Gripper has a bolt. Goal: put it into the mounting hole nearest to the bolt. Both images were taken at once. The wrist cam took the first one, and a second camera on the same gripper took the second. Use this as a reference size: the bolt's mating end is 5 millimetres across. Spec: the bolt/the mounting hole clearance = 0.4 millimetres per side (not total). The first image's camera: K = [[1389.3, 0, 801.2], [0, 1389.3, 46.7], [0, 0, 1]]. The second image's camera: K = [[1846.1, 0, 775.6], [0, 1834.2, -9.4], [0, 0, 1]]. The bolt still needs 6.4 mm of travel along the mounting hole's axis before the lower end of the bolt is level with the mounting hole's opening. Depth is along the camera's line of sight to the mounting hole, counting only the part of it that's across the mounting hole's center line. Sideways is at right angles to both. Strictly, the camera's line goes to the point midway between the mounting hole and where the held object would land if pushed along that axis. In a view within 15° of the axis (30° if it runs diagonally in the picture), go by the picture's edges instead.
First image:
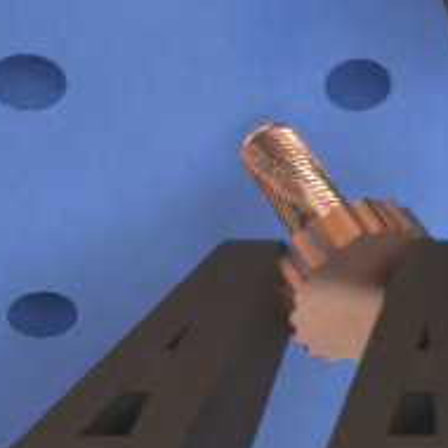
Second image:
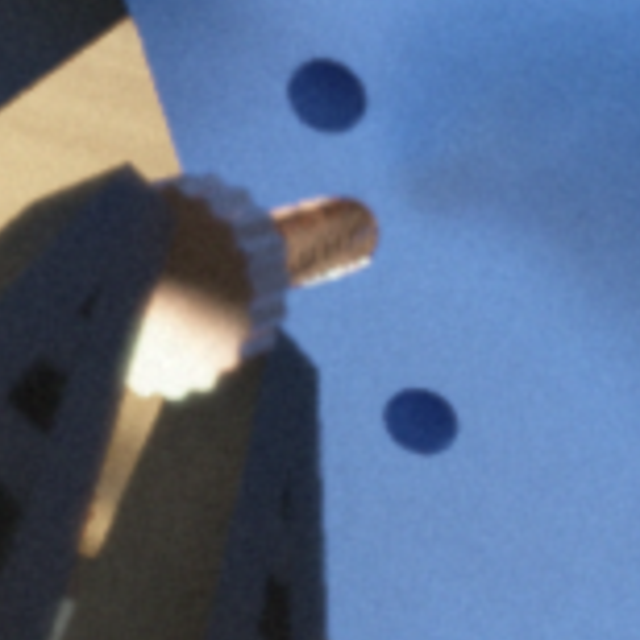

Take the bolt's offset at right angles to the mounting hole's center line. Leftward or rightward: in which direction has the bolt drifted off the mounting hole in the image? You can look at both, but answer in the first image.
Leftward

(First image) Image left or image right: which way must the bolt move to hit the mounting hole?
Image right

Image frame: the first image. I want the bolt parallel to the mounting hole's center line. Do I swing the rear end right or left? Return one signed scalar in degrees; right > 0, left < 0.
-19

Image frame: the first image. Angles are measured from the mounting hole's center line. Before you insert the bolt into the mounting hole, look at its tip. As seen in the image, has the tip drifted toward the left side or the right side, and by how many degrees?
The left side, 19 degrees

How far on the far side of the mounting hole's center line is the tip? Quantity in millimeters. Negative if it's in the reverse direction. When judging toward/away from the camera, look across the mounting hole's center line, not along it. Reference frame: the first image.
1.2

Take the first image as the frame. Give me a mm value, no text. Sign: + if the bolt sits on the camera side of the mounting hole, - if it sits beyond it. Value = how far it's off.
-1.2
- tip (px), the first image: [269, 147]
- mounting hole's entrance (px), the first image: [358, 85]
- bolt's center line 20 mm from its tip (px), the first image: [364, 284]
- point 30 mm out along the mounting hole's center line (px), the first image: [385, 325]
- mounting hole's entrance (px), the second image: [327, 96]
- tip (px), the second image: [348, 231]
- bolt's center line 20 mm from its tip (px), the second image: [172, 284]
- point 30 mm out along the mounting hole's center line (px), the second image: [120, 309]
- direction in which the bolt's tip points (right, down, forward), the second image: [0.26, -0.02, 0.96]
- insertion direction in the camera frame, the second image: [0.14, -0.32, 0.94]
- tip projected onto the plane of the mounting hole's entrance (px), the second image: [380, 190]
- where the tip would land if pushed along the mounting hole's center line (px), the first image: [268, 102]

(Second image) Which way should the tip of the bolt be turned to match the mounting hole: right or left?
Left

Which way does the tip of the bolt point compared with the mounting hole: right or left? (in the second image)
Right

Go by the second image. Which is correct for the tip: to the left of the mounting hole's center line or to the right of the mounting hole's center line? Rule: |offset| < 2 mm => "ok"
right

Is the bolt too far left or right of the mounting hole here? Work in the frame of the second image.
right
